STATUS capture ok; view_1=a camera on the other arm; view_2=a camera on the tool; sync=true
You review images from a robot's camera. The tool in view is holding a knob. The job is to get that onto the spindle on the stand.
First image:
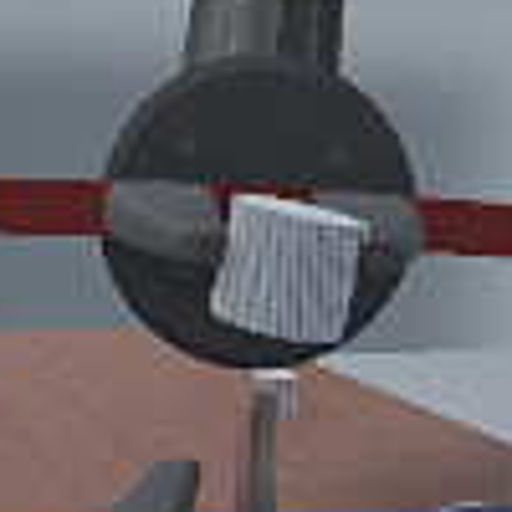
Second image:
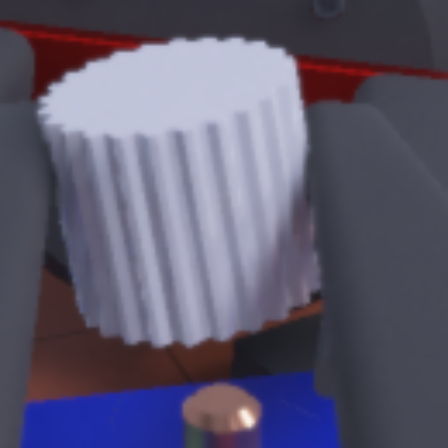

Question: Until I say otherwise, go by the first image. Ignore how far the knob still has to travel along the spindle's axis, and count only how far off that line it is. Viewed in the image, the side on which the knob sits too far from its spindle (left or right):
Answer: Right

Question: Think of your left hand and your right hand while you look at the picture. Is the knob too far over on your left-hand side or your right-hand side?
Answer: It's too far over on the right-hand side.

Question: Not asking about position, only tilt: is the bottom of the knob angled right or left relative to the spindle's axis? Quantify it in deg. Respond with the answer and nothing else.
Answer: 9.7° left

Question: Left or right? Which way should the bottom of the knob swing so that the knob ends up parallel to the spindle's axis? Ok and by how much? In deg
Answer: 9.7° right

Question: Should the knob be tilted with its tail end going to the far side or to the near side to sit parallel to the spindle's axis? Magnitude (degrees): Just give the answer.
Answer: 3.2° to the far side

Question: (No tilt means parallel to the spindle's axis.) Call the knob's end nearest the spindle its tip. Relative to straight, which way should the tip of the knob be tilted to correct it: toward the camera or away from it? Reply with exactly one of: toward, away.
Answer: toward
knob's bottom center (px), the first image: [275, 322]
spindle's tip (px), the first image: [260, 394]
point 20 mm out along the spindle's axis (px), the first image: [267, 263]
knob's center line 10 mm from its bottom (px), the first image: [290, 258]
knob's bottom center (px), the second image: [202, 284]
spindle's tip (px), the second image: [221, 399]
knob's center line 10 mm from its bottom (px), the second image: [182, 172]
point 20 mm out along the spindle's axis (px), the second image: [223, 186]
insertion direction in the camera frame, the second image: [0.00, 0.90, 0.43]
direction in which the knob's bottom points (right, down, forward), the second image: [0.16, 0.92, 0.36]
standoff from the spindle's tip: 11.1 mm
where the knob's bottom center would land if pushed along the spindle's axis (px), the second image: [201, 400]
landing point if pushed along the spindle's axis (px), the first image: [271, 394]
